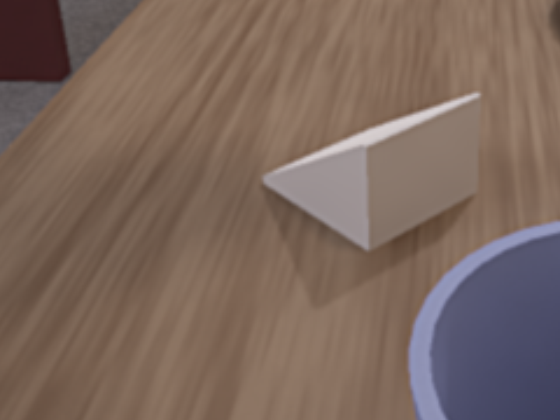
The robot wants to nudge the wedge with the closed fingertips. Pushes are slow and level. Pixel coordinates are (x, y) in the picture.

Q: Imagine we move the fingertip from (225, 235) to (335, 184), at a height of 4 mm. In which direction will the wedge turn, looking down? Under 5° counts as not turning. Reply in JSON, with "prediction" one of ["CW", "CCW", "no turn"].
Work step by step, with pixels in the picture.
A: In the picture, it goes mostly right.
The center of mass is at (384, 164). Projected to the push's height, it's at (385, 187).
The push's line passes above the center of mass.
Pushing right, above the center of mass, turns it clockwise.
Answer: {"prediction": "CW"}
